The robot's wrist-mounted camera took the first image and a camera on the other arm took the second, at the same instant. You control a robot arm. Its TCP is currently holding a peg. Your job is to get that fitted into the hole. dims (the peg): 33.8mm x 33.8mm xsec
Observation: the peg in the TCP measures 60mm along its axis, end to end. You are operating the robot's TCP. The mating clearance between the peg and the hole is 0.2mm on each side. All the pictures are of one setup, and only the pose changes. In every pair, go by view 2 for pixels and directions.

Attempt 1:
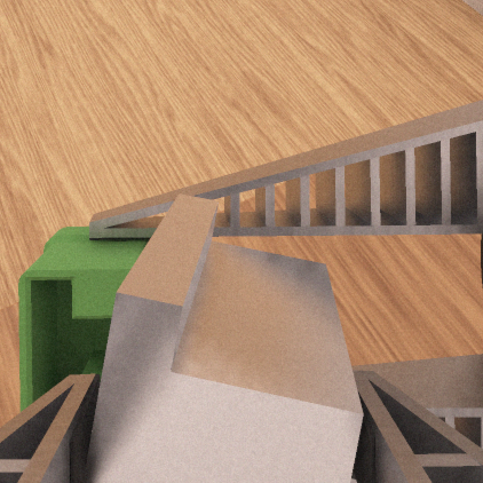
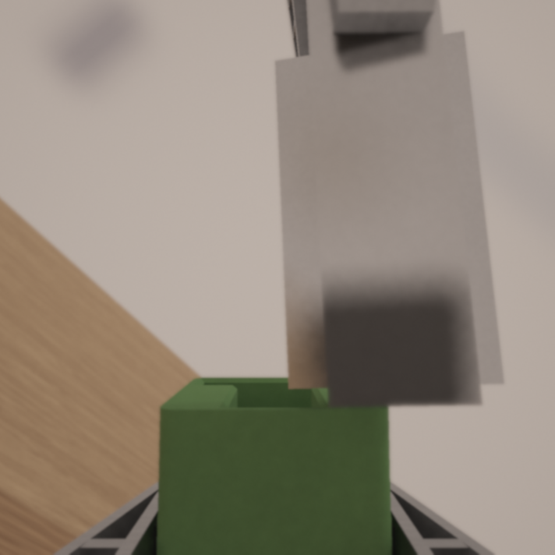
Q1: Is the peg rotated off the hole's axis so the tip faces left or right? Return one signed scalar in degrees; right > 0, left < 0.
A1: 3
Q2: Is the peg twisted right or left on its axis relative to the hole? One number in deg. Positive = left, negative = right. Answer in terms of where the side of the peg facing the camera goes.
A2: 11
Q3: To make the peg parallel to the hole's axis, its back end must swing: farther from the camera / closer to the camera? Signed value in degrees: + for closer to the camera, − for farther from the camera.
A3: 4
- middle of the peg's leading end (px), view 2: (394, 391)
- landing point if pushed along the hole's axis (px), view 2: (395, 424)
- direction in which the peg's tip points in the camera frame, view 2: [0.04, 0.99, -0.16]

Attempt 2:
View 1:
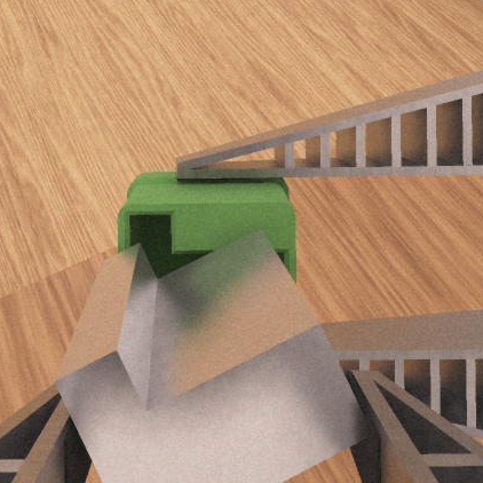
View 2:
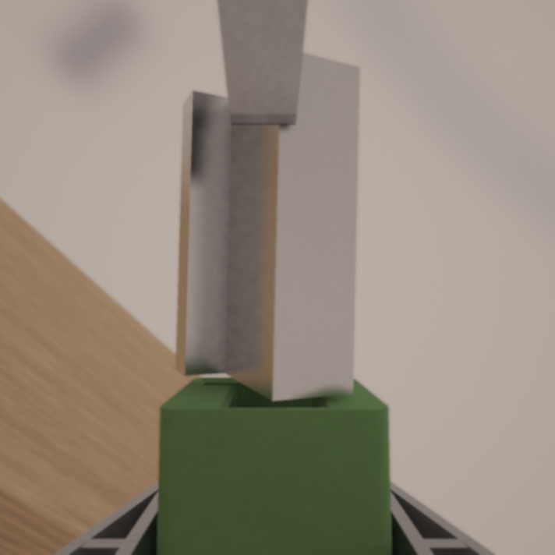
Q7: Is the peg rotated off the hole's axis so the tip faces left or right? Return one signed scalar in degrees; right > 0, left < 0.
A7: -1
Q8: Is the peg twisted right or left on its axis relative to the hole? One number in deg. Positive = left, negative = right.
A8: -25
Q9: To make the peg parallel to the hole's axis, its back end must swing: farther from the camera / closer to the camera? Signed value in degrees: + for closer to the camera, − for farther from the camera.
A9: -4
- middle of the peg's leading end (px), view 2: (274, 378)
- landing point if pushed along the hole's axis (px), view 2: (274, 390)
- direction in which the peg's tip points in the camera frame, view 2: [-0.02, 1.00, -0.02]
